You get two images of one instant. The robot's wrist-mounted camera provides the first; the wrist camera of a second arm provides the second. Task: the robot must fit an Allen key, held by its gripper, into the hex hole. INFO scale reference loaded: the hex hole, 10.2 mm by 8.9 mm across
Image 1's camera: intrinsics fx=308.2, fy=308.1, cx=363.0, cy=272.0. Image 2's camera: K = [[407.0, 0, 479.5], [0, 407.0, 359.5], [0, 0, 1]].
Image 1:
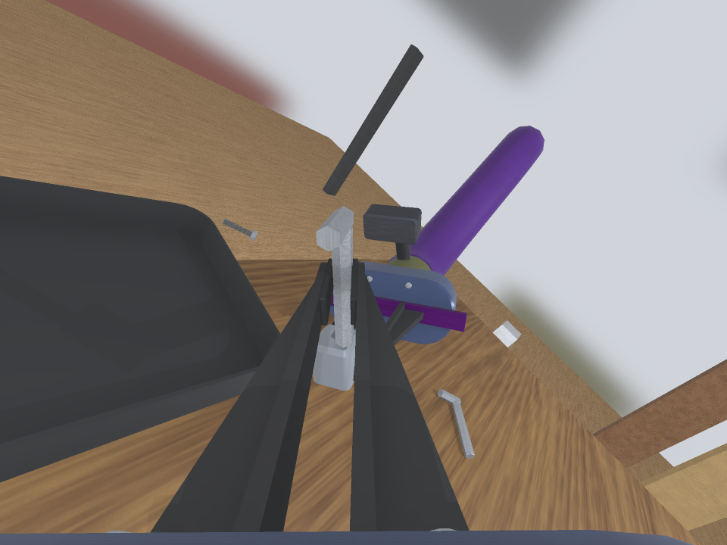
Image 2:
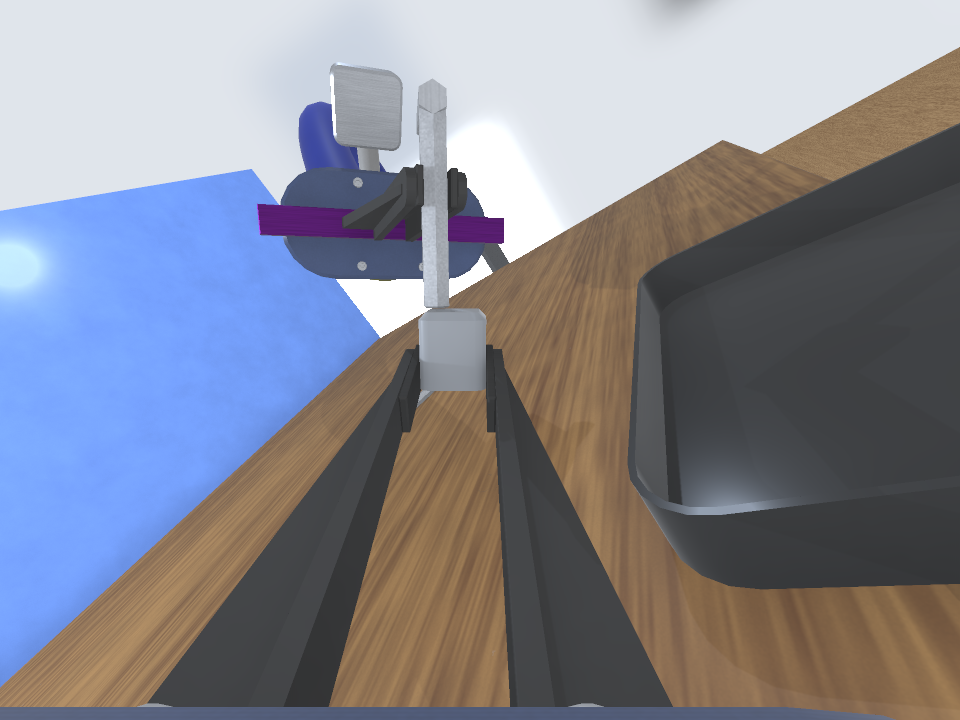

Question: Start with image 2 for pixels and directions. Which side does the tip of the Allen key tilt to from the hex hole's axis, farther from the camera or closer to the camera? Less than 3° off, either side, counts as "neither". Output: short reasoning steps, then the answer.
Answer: If it were straight, the Allen key would be seen about 86° from end-on
It's seen about 86° from end-on
Its back end leans 86 - 86 = 0°
Final answer: neither
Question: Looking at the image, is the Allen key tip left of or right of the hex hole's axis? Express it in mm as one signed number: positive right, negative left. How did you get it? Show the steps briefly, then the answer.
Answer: Tip at (436, 307), hex hole at (449, 310)
Gap along the axis ≈ 0.7 mm
Pushed straight in, it lands at (436, 309)
Its miss has a component of 13.0 px left
Scale that way ≈ 3.04 px/mm
Offset = 13.0 / 3.04 = 4.3 mm
Final answer: -4.3
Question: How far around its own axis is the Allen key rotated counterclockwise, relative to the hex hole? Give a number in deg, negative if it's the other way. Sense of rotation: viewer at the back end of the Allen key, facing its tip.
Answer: 10
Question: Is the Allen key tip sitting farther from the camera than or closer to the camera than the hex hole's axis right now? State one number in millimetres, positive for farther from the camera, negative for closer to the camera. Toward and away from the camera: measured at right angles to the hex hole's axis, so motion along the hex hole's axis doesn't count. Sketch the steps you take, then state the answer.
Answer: Image 2: tip at (436, 307), hex hole at (449, 310)
Image 1: tip at (344, 342), hex hole at (340, 334)
Let g be the gap along the axis, d the offset away from image 2's camera, and s the offset to the right in image 2
s ≈ -4.3 mm
In image 2 it looks 1.2 mm out along the axis: 1.0 g + 0.08 d = 1.2
In image 1 it looks -3.9 mm out along the axis: 0.79 g - 0.59 d + 0.2 s = -3.9
Solving: g = 0.7 mm, d = 6.1 mm
Final answer: 6.1
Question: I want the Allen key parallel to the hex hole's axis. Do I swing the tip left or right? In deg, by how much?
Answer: 0°
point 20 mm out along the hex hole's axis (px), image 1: (339, 301)
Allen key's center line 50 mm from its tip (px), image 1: (342, 248)
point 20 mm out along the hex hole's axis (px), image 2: (448, 246)
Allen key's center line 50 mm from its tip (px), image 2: (432, 146)
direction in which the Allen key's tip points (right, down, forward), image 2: [0.00, 0.98, 0.20]
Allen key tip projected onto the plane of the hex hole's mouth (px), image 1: (344, 343)
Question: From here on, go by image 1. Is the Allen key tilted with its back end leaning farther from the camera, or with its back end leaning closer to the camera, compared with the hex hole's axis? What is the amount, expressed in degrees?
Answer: 0°
